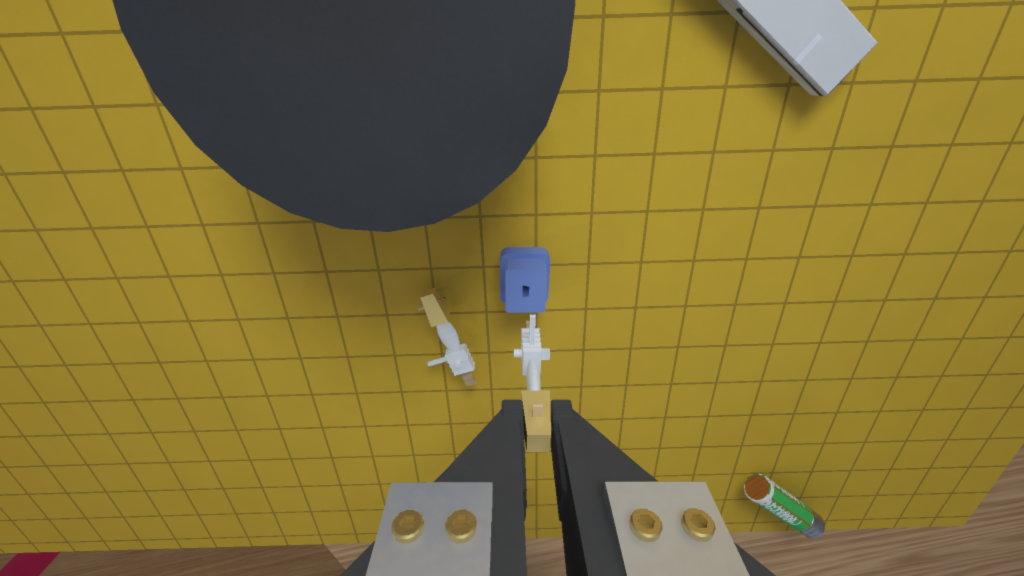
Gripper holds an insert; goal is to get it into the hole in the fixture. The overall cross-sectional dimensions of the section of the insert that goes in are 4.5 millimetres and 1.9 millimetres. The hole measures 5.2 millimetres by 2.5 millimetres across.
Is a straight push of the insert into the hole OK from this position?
Yes. It's lined up and straight, so slide it straight in.
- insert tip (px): [528, 325]
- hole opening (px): [525, 291]
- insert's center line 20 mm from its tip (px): [532, 364]
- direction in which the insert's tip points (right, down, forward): [-0.01, -0.46, 0.89]
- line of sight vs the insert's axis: 32.8°
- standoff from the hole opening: 23 mm
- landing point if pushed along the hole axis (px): [525, 291]
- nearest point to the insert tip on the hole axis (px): [528, 325]
